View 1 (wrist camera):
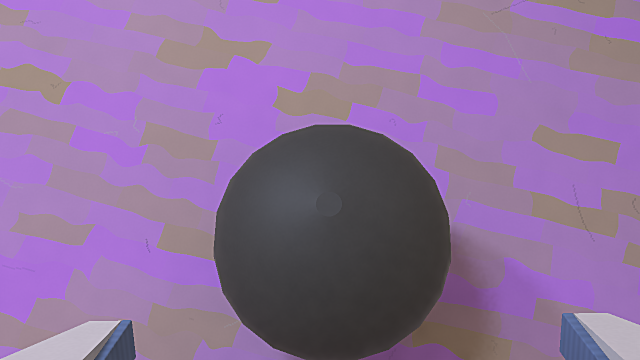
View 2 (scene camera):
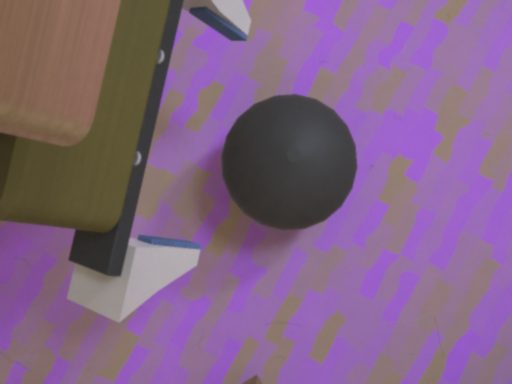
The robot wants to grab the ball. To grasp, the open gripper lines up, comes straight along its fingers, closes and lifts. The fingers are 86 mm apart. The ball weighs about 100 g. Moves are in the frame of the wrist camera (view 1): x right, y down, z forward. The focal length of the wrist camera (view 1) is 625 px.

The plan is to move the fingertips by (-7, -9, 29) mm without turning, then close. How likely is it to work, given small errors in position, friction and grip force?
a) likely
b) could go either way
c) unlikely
c
